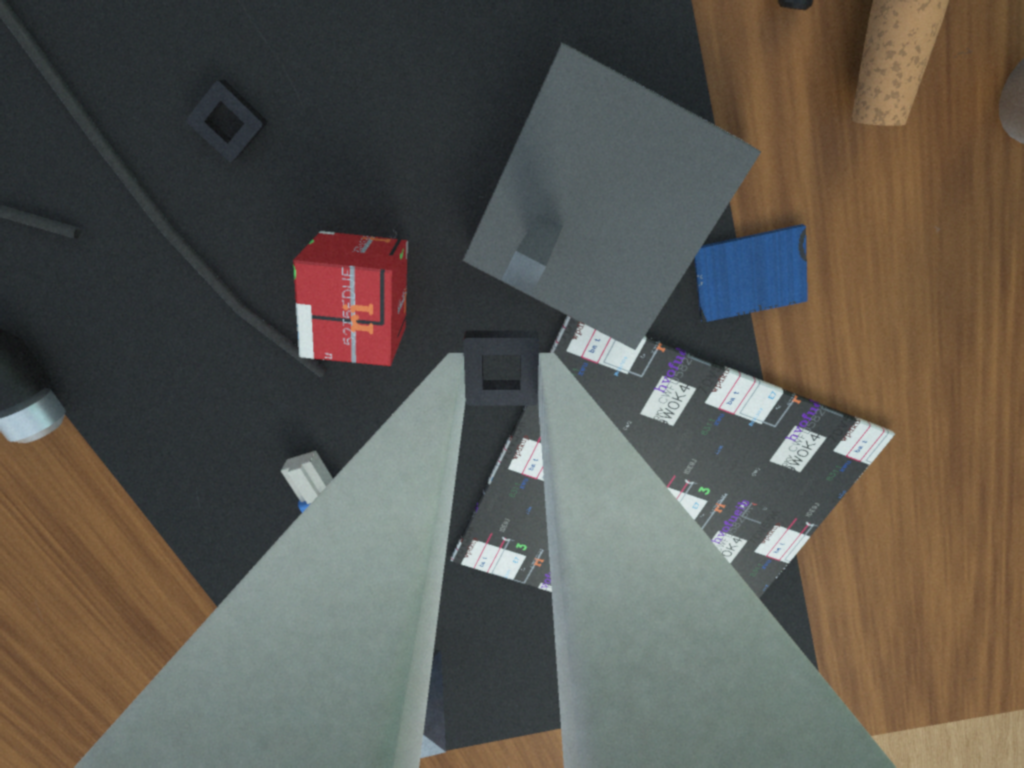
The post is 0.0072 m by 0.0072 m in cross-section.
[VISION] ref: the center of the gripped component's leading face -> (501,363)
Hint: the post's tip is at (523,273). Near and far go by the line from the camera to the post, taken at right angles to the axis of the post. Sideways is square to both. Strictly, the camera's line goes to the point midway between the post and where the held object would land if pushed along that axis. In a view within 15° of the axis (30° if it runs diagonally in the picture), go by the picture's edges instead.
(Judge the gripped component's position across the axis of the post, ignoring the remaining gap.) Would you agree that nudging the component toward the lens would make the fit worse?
No
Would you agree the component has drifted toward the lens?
No
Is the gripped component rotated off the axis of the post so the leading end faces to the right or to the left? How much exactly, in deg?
Left, 8.8°
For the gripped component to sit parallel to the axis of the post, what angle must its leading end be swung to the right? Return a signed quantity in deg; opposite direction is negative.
+8.8
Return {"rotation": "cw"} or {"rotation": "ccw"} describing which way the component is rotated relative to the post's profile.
{"rotation": "ccw"}
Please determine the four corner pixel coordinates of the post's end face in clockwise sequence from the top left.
(515,250), (545,266), (530,295), (501,279)
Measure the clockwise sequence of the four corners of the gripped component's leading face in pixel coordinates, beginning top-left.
(464,329), (538,329), (537,395), (466,395)
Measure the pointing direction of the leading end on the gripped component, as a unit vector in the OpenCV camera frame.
[0.00, -0.45, 0.90]
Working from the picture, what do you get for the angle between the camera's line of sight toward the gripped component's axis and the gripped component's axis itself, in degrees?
24.7°
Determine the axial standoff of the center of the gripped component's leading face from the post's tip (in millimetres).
13.3 mm
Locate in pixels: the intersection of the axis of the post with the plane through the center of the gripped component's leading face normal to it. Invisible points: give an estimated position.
(513,291)
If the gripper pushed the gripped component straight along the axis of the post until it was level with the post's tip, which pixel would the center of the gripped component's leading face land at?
(511,340)
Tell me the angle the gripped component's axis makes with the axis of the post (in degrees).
9.2°
